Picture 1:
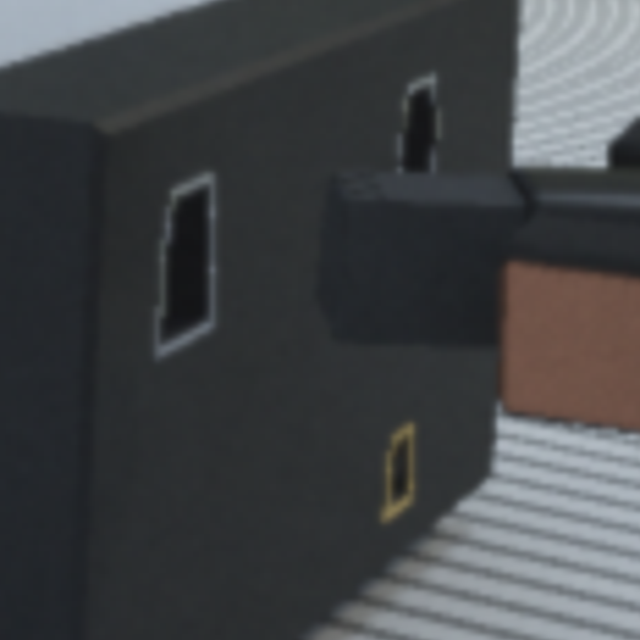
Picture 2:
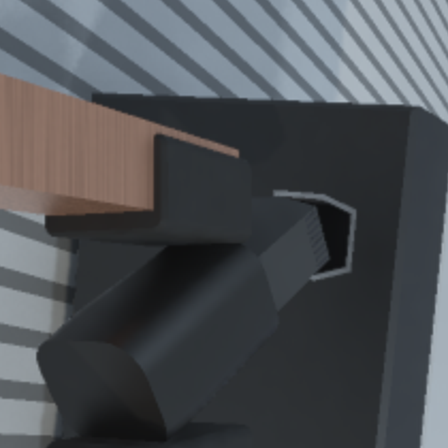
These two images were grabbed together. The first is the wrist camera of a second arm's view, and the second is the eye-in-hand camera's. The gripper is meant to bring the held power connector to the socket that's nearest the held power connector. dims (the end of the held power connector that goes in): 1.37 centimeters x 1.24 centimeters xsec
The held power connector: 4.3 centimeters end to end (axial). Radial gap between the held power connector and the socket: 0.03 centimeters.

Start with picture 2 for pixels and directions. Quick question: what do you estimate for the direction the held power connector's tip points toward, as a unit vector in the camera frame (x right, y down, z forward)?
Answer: [0.36, -0.48, 0.80]
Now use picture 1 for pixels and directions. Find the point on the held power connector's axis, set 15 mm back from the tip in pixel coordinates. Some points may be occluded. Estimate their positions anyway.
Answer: (483, 258)
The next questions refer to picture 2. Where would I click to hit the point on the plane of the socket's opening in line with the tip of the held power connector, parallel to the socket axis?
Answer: (326, 238)
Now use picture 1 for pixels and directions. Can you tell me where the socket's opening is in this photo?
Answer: (187, 262)
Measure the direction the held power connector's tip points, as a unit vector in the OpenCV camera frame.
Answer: [-0.99, -0.05, -0.12]
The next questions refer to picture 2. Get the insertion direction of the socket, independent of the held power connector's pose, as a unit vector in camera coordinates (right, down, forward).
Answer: [0.33, 0.00, 0.94]
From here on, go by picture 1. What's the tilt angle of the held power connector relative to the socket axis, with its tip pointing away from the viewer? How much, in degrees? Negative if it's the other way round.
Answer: -28.3
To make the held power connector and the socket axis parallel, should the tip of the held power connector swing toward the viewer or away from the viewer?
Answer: Away
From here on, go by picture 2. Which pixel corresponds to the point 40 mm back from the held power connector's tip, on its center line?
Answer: (117, 380)
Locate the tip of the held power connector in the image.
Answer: (285, 233)
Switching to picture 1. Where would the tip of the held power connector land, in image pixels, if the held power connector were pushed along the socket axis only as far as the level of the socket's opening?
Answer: (188, 233)
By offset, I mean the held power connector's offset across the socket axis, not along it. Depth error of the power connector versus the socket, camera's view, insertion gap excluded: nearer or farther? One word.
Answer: nearer
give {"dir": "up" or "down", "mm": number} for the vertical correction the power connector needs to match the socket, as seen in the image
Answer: {"dir": "down", "mm": 3}
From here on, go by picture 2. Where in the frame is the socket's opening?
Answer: (311, 236)
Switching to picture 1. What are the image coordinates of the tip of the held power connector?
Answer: (330, 251)
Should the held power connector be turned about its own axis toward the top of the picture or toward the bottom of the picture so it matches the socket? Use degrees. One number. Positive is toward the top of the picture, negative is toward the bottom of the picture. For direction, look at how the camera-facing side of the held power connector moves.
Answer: 7.3
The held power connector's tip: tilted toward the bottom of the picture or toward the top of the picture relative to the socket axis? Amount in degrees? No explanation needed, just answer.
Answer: Down, 5.0 degrees
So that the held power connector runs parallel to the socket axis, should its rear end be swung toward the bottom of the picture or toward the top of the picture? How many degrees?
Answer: Down, 5.0 degrees
